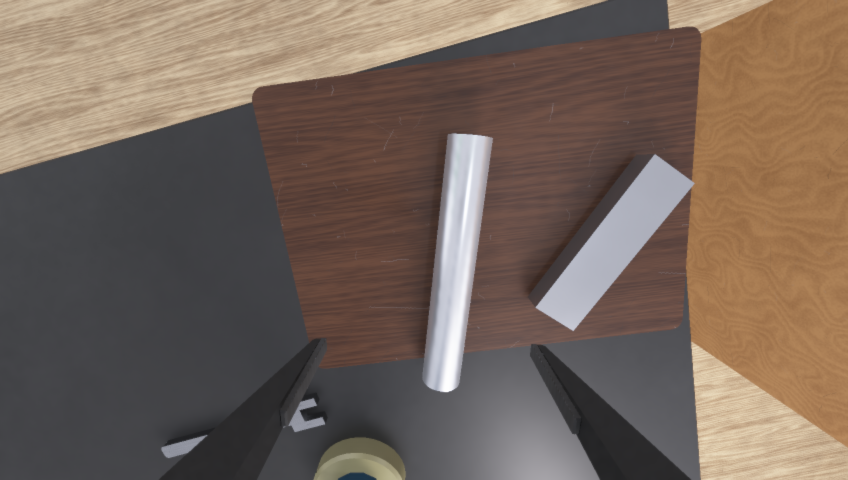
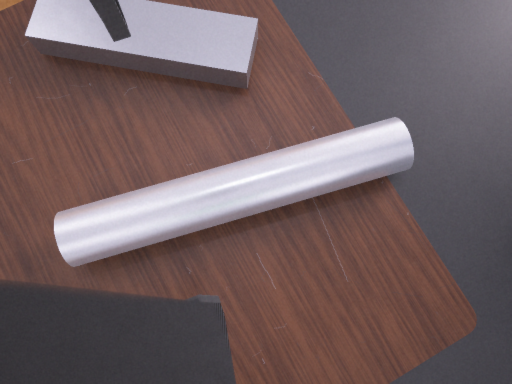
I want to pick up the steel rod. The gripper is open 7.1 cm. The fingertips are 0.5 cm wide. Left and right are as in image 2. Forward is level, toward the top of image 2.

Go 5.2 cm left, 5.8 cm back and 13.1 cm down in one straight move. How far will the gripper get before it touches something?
All the way
